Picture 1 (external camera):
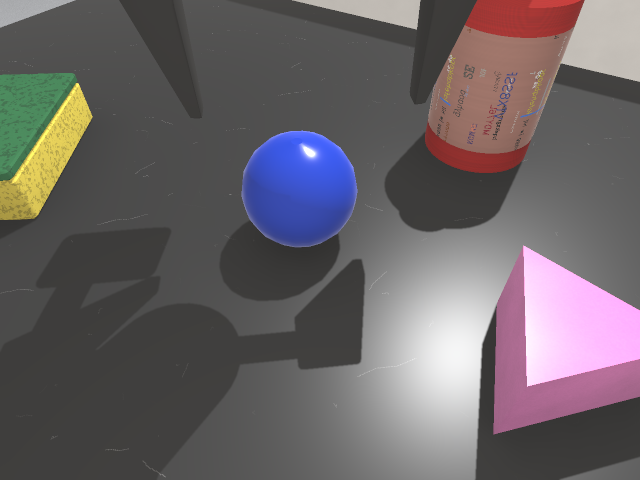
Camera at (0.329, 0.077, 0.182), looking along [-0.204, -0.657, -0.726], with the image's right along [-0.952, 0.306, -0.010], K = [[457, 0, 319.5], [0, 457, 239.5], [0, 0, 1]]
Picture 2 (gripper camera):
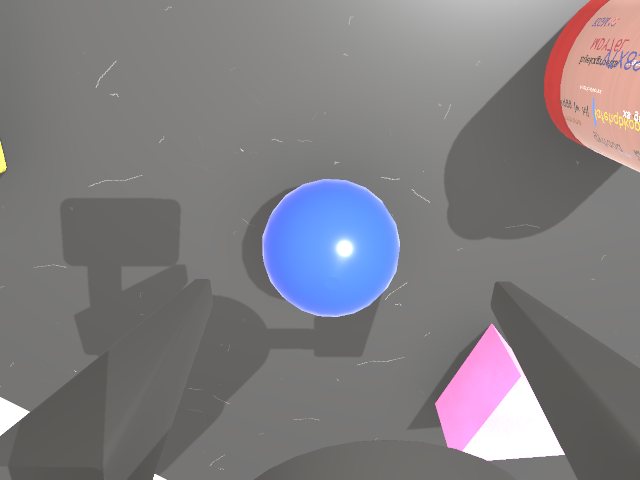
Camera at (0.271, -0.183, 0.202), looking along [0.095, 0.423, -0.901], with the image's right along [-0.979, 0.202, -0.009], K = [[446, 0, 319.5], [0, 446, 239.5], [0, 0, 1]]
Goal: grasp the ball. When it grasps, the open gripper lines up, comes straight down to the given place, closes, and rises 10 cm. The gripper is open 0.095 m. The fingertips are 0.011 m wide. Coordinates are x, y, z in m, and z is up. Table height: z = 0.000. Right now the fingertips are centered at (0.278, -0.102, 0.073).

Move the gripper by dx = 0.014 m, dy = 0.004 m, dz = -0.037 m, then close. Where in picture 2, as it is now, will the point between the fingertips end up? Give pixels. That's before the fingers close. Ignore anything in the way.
(314, 257)

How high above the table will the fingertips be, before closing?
0.037 m

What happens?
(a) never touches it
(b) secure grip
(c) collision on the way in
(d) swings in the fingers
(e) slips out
b
